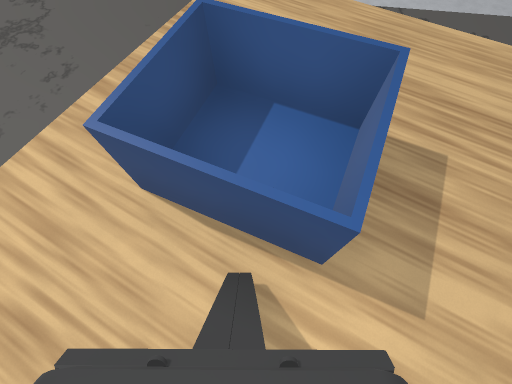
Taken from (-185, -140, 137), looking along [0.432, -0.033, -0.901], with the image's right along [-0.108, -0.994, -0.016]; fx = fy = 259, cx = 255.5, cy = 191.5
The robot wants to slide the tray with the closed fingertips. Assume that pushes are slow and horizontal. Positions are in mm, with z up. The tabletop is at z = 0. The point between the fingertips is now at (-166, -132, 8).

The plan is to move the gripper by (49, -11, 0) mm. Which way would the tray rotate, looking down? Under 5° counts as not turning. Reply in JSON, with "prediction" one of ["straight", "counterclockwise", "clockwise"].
{"prediction": "straight"}
